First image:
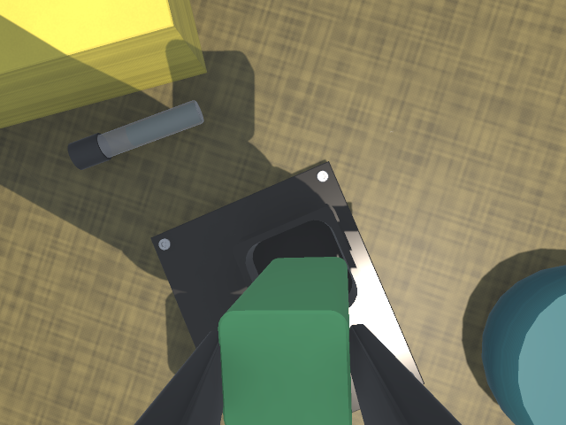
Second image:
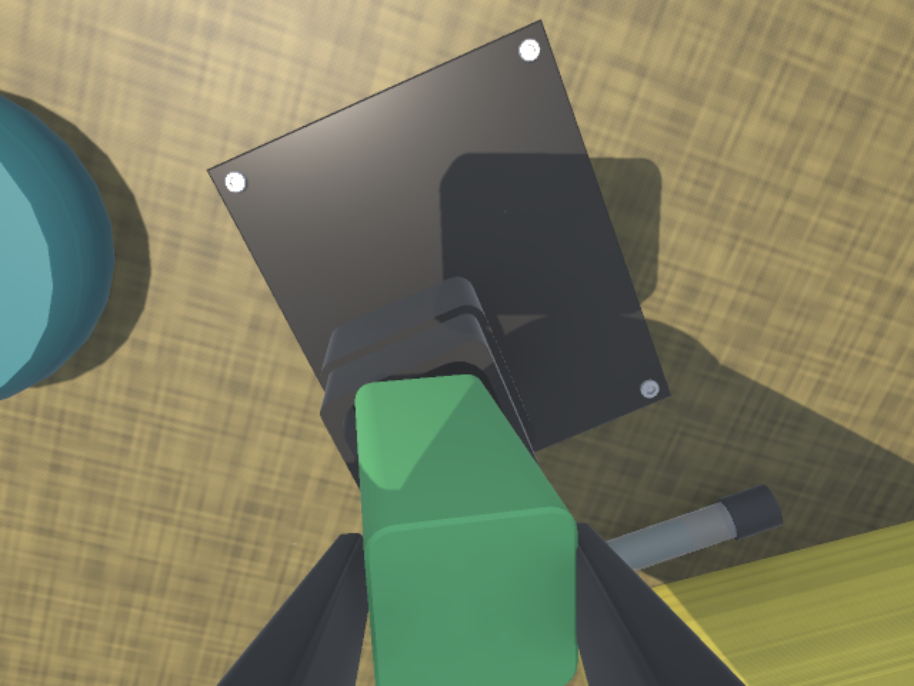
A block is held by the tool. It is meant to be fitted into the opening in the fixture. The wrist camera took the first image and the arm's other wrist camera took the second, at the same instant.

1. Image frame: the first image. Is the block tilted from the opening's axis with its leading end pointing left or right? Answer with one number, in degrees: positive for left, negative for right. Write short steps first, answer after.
Leading end at (308, 295)
50 mm back along its center line: (290, 355)
If it were straight, that would be at (307, 336)
The difference has a component of 17.7 px left
At about 4.59 px/mm, that's 17.7 / 4.59 = 3.9 mm
Its back end leans asin(3.9 / 50) = 4° that way, so its leading end points right
=> -4
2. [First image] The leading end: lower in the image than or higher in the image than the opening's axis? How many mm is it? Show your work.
Leading end at (308, 295), opening at (301, 276)
Gap along the axis ≈ 7.0 mm
Pushed straight in, it lands at (309, 292)
Its miss has a component of 15.9 px toward the bottom of the picture
Scale that way ≈ 2.89 px/mm
Offset = 15.9 / 2.89 = 5.5 mm
=> Lower, 5.5 mm
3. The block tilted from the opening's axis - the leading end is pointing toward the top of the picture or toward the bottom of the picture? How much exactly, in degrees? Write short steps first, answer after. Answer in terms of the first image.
Leading end at (308, 295)
50 mm back along its center line: (290, 355)
If it were straight, that would be at (307, 336)
The difference has a component of 20.5 px toward the bottom of the picture
At about 4.61 px/mm, that's 20.5 / 4.61 = 4.4 mm
Its back end leans asin(4.4 / 50) = 5° that way, so its leading end points toward the top of the picture
=> Up, 5°
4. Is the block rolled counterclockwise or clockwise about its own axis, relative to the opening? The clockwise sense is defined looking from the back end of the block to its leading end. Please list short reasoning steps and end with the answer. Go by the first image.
Across its leading end, its midline runs from (272, 296) to (346, 295)
Matched to the opening, that would run from (275, 309) to (343, 282)
So it's rolled about 21° clockwise
=> Clockwise
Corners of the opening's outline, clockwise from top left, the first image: (239, 250), (326, 213), (364, 302), (275, 338)
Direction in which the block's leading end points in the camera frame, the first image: [0.14, -0.08, 0.99]
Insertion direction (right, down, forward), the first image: [0.06, 0.01, 1.00]
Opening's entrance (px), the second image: (434, 447)
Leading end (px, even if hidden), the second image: (422, 438)
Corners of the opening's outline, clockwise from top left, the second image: (330, 412), (476, 350), (532, 479), (396, 535)
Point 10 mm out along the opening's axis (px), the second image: (437, 469)
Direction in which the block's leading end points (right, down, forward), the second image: [-0.16, -0.23, 0.96]
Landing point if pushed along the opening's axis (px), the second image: (421, 424)
